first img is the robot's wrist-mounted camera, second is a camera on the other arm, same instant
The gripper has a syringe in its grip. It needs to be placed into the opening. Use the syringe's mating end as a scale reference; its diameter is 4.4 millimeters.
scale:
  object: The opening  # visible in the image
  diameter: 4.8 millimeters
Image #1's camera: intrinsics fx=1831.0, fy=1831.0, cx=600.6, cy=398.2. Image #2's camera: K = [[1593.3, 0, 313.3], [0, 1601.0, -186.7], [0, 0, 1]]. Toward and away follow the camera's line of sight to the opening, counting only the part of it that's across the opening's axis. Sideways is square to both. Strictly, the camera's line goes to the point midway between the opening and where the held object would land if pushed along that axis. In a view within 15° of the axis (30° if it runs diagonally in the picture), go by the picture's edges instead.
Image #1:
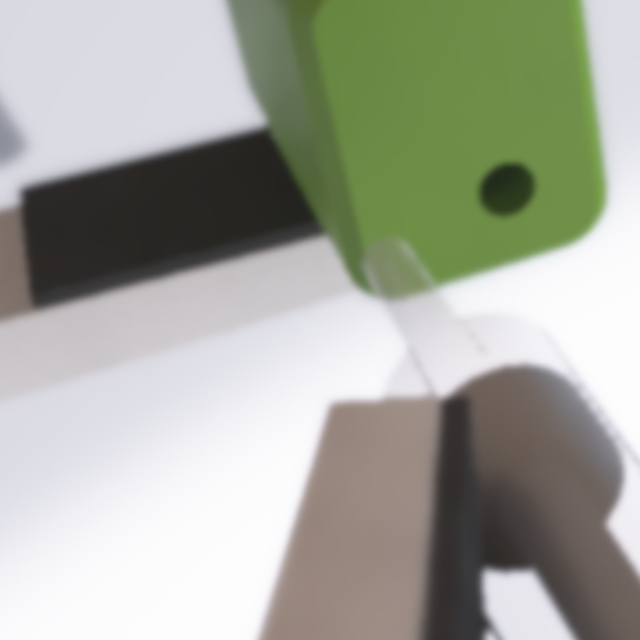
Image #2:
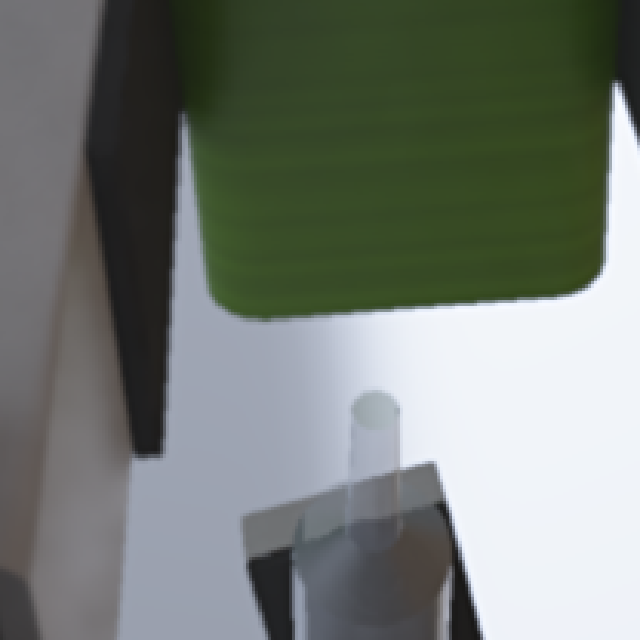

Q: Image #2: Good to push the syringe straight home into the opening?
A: Not yet. Tilt the syringe's tail end 3 degrees to the right and 2 degrees nearer to the camera, pivoting on its leading end. Shift the syringe 4 mm to the left and 12 mm further from the camera. Then slide it straight in.
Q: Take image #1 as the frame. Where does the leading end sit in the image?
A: (386, 258)
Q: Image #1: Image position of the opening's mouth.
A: (507, 189)
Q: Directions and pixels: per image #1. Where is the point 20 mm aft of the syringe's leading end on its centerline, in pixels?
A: (486, 416)
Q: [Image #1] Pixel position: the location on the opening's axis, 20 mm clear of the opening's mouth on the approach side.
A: (599, 315)
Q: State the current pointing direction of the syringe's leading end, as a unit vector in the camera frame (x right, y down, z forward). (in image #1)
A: [-0.40, -0.56, 0.73]
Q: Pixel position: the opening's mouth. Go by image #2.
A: (311, 192)
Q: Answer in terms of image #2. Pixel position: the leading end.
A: (375, 409)
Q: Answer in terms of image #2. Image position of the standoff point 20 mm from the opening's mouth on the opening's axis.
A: (325, 366)
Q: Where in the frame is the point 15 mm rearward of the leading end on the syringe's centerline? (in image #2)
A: (373, 528)
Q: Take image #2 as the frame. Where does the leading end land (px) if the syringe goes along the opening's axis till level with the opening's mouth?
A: (370, 312)
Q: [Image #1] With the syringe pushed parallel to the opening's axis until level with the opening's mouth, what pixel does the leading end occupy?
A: (348, 193)
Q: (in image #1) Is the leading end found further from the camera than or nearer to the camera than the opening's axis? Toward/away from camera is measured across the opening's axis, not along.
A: nearer
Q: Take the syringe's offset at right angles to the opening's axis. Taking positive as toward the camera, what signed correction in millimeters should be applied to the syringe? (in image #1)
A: -7 mm
